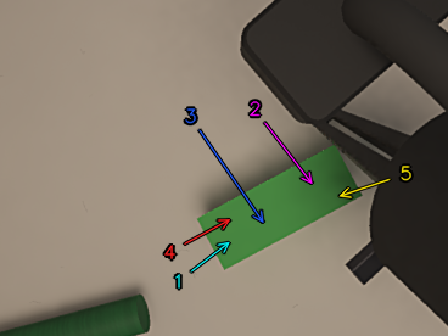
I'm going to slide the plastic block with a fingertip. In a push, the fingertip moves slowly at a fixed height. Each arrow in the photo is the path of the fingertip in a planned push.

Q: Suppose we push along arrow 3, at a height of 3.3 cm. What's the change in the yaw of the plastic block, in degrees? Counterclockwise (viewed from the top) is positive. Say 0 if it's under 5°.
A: 29
